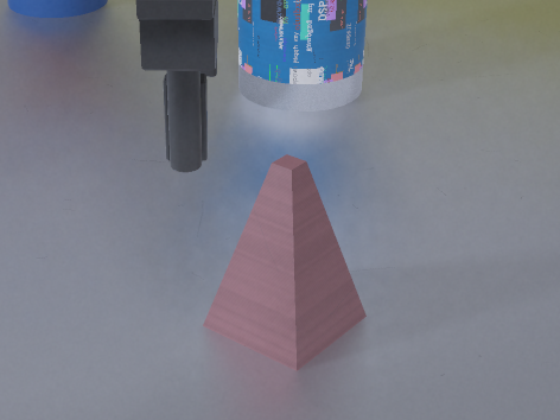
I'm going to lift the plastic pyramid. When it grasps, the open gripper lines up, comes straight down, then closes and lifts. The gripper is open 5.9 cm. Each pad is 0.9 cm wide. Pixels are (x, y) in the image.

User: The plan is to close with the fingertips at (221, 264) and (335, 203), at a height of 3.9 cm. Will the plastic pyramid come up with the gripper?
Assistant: Yes
